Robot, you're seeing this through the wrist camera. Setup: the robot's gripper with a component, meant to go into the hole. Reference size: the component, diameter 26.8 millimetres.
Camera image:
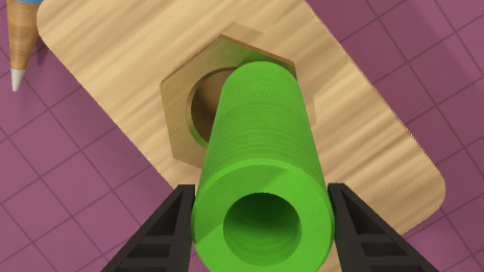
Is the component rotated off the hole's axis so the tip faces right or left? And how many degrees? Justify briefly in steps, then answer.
Tip at (261, 101)
50 mm back along its center line: (261, 174)
If it were straight, that would be at (266, 183)
The difference has a component of 4.4 px left
At about 4.42 px/mm, that's 4.4 / 4.42 = 1.0 mm
Its tail end leans asin(1.0 / 50) = 1° that way, so its tip points right
Final answer: Right, 1°
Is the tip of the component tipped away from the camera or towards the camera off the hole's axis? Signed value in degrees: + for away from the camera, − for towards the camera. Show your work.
If it were straight, the component would be seen about 21° from end-on
It's seen about 19° from end-on
Its tail end leans 21 - 19 = 2° towards the camera, so its tip points away from the camera
Final answer: +2
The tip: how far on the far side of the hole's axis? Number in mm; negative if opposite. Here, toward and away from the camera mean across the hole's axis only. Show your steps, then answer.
Tip at (261, 101), hole at (232, 113)
Gap along the axis ≈ 2.2 mm
Pushed straight in, it lands at (261, 98)
Its miss has a component of 15.2 px towards the camera
Scale that way ≈ 2.86 px/mm
Offset = 15.2 / 2.86 = 5.3 mm
Final answer: -5.3
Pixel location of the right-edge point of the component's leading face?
(302, 102)
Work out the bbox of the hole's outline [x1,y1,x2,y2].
[190, 72, 275, 153]
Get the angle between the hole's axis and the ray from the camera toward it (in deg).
23°
